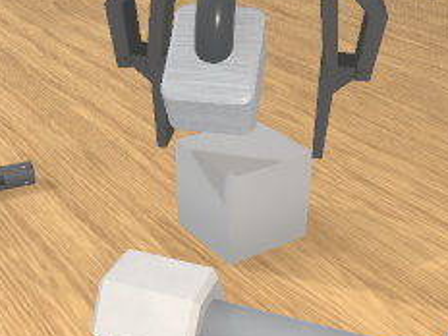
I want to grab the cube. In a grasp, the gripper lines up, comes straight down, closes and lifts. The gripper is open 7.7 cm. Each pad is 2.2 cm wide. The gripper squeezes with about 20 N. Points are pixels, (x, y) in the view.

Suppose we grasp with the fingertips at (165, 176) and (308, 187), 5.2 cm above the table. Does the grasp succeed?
No
